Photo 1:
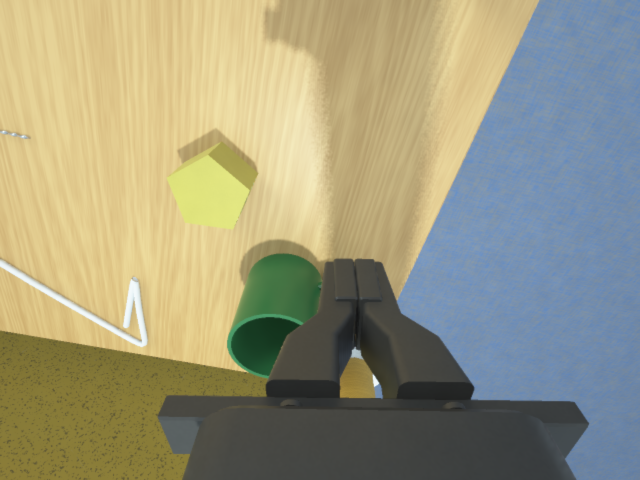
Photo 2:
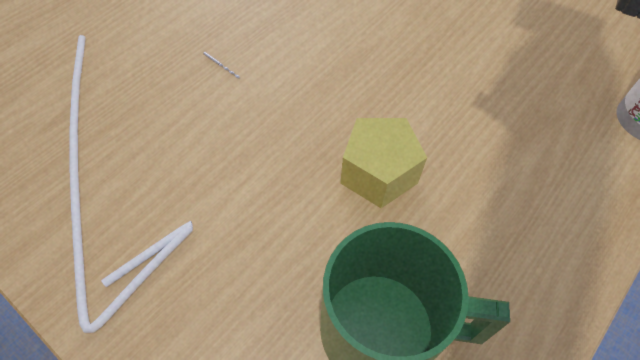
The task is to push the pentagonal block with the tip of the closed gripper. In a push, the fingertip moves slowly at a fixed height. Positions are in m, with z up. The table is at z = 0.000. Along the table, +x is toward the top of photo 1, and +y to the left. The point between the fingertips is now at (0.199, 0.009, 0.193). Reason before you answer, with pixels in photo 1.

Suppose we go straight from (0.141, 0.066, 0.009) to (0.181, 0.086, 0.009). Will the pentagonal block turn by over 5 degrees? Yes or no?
Center of mass: (215, 187)
Path: (275, 208) to (249, 167)
Looking along the push, its line passes 0.032 m right of the center of mass.
Pushing on the right turns it counterclockwise.
Answer: Yes
